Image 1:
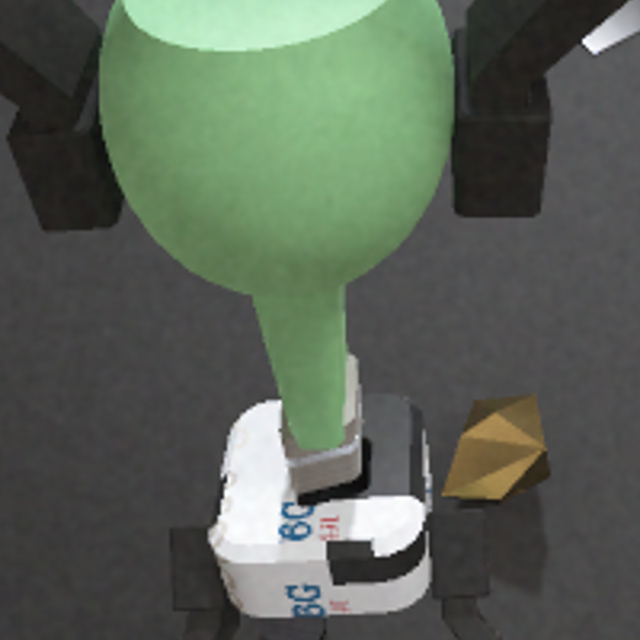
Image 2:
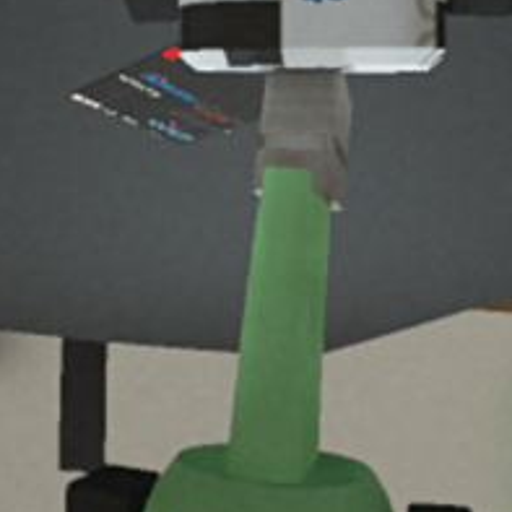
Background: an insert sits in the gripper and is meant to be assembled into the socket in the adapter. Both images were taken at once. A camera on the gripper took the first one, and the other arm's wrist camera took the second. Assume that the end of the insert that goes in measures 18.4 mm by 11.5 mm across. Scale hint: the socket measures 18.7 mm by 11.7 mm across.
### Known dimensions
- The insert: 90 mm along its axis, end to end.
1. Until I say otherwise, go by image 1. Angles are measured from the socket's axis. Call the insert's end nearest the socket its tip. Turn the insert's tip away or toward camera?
toward

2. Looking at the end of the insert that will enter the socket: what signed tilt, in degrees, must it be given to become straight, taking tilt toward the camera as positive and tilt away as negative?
17°

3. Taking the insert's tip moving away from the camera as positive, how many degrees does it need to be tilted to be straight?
-17°

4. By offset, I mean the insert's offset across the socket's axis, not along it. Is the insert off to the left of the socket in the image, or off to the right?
It's off to the left.

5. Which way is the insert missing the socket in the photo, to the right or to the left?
It's missing it to the left.

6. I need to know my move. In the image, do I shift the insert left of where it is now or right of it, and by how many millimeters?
Right of it, 0.6 mm

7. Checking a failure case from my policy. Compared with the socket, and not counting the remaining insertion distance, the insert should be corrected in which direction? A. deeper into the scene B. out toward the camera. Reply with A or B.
B

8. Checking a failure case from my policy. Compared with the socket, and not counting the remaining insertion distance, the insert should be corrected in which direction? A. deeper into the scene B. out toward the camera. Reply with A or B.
B

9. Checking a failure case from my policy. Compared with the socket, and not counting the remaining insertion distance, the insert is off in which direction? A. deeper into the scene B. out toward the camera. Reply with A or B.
A
